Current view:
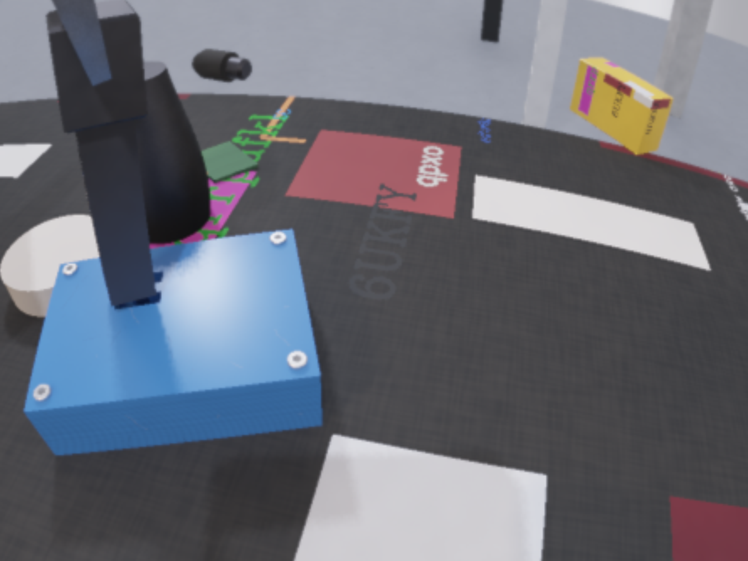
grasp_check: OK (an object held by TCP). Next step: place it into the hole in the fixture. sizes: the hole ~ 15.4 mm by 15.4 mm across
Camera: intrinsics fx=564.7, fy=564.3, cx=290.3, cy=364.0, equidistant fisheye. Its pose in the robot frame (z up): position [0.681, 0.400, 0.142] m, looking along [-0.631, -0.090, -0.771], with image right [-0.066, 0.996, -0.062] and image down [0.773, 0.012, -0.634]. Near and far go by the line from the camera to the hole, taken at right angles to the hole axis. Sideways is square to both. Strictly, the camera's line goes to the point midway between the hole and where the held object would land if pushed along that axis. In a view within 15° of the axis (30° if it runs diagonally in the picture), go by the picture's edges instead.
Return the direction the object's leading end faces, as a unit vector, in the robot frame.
[0.02, -0.12, -0.99]
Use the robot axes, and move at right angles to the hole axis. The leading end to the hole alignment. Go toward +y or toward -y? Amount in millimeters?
1.3 mm +y
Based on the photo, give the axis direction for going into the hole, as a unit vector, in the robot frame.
[0.00, 0.00, -1.00]
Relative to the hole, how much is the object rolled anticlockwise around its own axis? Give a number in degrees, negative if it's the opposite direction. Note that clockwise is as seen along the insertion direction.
17
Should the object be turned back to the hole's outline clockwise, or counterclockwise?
clockwise
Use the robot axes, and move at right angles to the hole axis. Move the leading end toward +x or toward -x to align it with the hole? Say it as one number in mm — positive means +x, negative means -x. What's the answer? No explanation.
-3.0
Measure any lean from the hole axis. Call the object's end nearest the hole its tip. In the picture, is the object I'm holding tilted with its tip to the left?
Yes
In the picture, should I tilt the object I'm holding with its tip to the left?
No
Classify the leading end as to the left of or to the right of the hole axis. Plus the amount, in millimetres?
2.5 mm left
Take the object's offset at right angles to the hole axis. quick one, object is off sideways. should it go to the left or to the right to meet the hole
to the right
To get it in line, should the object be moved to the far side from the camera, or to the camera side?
To the far side from the camera, 2.1 mm.
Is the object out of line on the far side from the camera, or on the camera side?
On the camera side, 2.1 mm.
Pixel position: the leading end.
[129, 286]
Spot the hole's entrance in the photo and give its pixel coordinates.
[139, 289]
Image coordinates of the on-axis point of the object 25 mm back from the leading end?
[118, 222]
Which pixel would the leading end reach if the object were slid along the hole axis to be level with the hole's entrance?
[133, 296]
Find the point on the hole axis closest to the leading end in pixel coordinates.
[135, 280]
